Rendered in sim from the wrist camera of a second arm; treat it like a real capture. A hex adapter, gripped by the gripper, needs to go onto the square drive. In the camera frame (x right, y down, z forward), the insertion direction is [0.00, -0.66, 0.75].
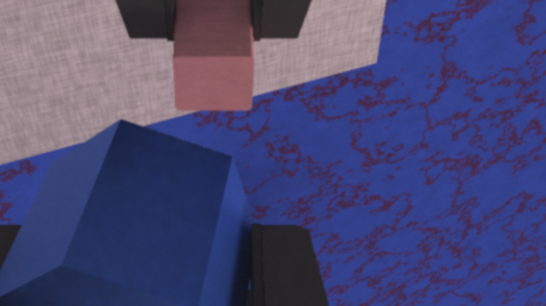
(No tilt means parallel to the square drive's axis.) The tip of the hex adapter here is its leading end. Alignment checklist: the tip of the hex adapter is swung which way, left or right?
right
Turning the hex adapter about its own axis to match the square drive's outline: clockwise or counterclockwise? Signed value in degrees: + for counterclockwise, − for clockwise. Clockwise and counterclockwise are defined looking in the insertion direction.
-15
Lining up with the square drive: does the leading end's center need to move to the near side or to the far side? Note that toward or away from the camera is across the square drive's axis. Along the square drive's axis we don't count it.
Far side
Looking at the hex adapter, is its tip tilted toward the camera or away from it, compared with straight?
away
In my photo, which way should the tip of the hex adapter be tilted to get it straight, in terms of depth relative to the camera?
Toward the camera
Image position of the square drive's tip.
[213, 84]
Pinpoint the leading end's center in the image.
[155, 196]
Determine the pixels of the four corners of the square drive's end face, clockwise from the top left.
[172, 56], [254, 56], [251, 110], [175, 110]
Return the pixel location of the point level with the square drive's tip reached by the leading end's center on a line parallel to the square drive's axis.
[163, 78]
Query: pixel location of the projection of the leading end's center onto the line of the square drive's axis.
[213, 202]
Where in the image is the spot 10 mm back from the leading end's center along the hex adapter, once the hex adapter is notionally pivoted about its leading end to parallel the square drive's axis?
[150, 262]
